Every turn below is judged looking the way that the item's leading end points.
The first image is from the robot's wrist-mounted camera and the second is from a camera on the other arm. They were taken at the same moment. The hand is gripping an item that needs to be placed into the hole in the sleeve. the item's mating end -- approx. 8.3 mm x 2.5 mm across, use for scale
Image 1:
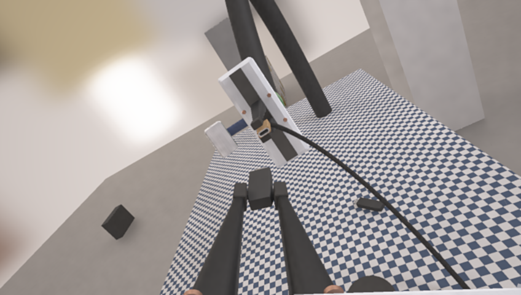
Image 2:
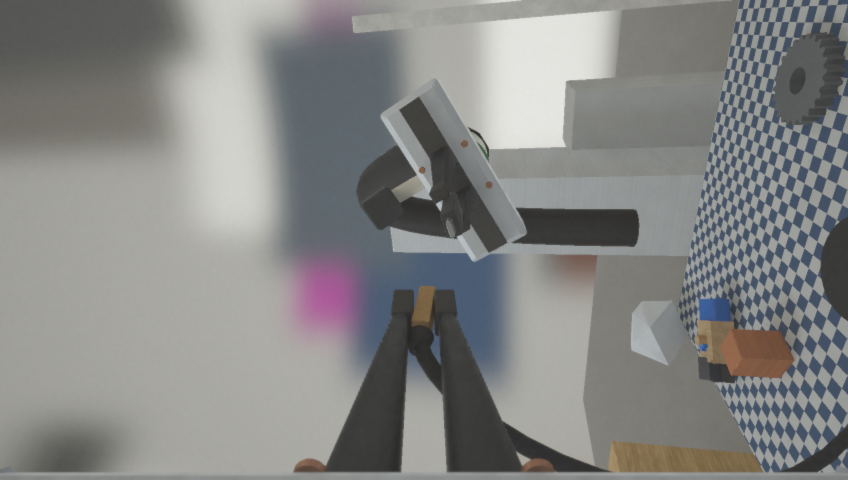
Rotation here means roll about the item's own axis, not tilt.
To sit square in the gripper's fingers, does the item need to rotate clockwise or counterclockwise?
clockwise
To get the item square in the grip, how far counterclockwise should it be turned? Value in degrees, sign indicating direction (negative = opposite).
-13
